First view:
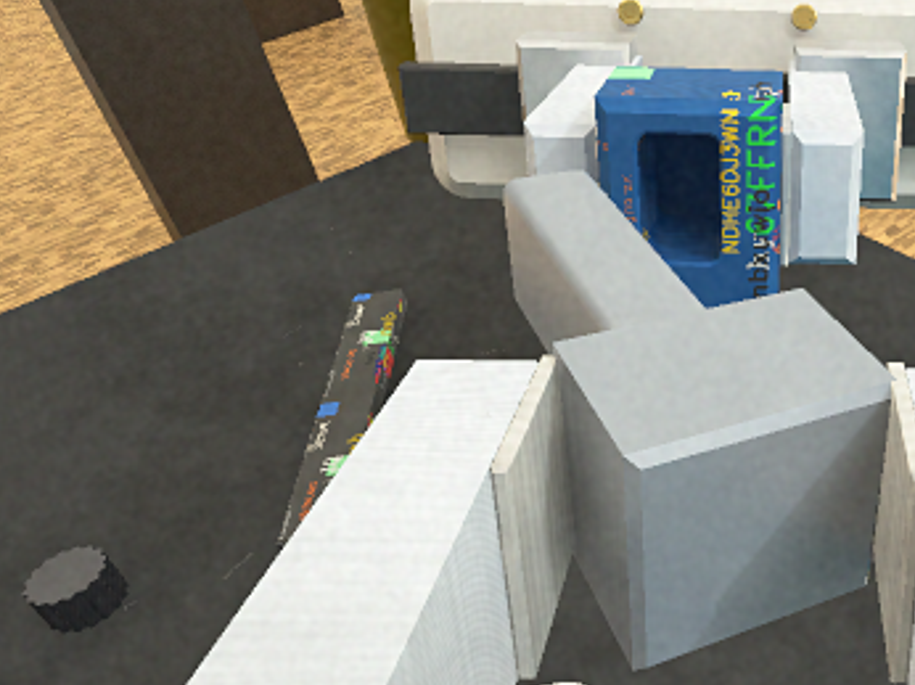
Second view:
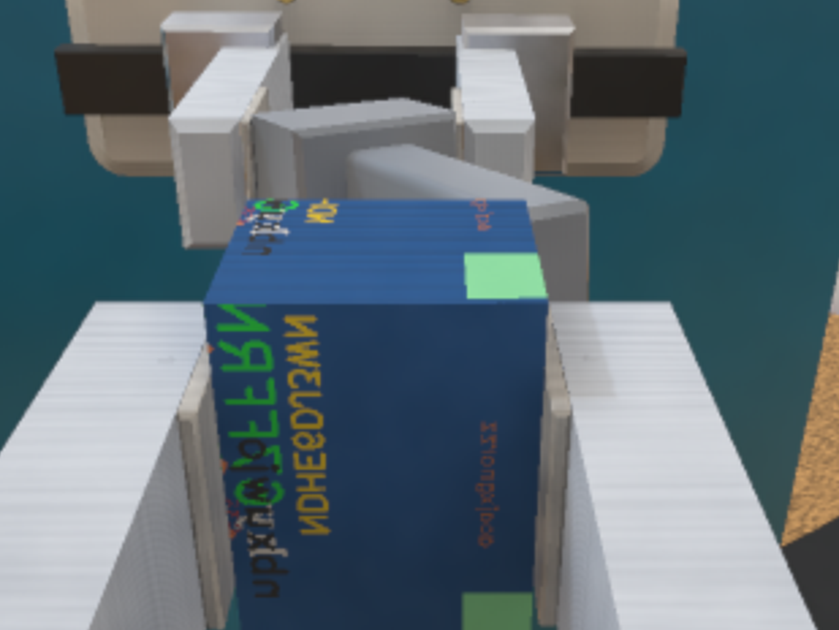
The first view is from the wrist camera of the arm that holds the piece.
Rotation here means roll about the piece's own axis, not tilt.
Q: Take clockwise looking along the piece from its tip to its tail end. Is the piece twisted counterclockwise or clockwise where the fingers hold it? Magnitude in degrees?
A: 2° counterclockwise
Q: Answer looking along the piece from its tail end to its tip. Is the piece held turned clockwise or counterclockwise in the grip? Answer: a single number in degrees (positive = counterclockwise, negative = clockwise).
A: -2
